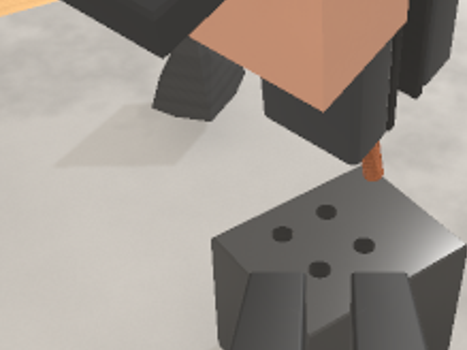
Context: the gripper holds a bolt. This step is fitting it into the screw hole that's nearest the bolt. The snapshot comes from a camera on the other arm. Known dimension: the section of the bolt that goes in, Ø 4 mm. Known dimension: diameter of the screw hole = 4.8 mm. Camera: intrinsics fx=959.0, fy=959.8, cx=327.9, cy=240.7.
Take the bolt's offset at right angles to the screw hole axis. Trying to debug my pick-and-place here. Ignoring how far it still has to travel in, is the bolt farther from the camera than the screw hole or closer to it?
Closer
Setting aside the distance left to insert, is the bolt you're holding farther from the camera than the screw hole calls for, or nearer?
Nearer
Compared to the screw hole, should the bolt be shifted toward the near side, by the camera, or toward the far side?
Toward the far side, 2.9 mm.
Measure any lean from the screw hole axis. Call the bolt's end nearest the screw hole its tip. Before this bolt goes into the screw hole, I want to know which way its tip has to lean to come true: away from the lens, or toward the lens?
Toward the lens
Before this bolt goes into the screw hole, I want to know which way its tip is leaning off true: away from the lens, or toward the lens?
Away from the lens
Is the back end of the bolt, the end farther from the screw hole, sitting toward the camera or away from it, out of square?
Toward the camera
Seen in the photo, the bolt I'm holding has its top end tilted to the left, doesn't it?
Yes
